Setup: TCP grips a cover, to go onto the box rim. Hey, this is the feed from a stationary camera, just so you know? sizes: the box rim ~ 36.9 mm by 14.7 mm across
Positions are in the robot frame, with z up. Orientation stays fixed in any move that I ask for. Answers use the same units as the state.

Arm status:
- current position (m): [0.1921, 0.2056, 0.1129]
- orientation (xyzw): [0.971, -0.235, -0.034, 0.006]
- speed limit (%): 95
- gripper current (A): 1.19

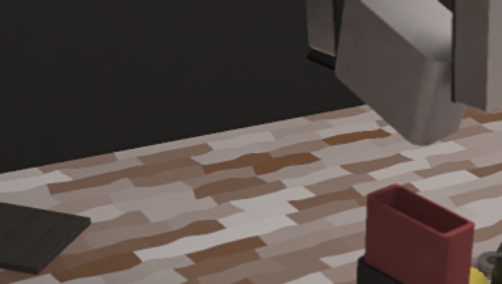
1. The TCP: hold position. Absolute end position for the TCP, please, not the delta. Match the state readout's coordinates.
[0.1921, 0.2056, 0.1129]
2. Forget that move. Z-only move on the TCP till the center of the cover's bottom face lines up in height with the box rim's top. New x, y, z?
[0.1921, 0.2056, 0.0824]
